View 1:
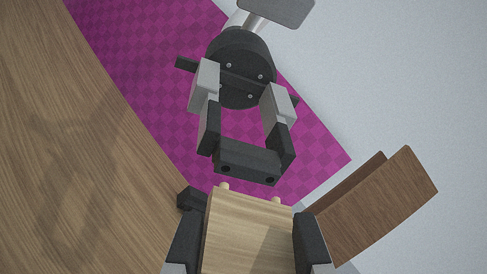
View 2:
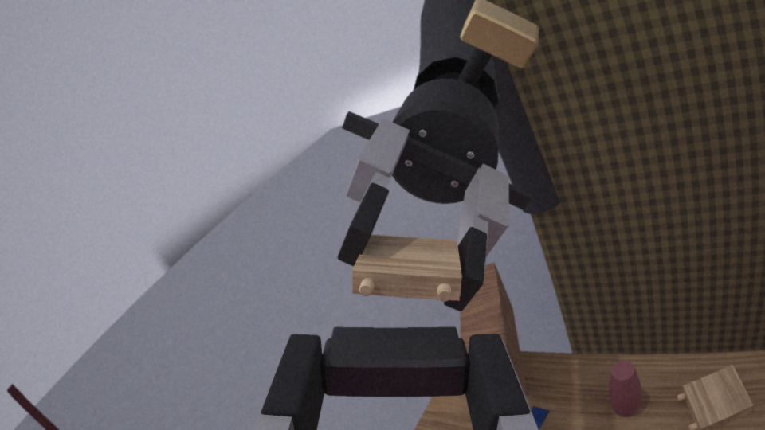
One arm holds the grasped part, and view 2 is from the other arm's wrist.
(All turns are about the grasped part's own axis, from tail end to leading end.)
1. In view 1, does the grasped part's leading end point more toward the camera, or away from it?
Away

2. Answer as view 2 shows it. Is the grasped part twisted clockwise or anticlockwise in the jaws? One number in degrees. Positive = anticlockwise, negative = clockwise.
21.7

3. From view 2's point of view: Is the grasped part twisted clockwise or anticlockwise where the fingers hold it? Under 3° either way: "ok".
Anticlockwise
